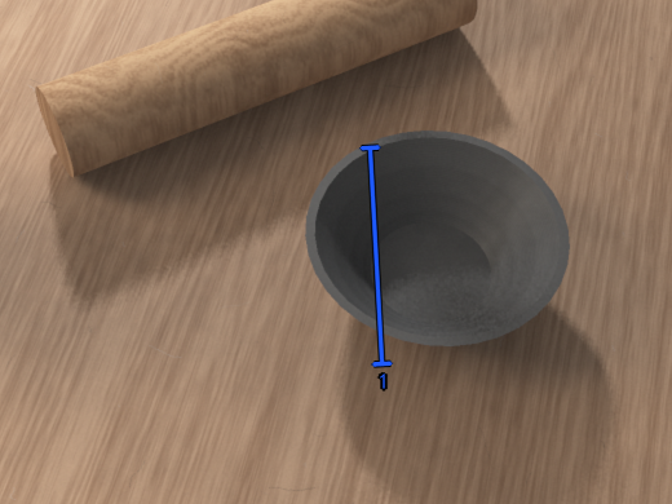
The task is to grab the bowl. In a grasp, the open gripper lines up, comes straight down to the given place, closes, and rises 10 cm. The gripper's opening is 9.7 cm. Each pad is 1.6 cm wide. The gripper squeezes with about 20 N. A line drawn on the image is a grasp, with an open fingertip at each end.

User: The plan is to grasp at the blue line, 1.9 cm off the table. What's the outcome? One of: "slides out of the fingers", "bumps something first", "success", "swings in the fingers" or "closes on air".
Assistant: success
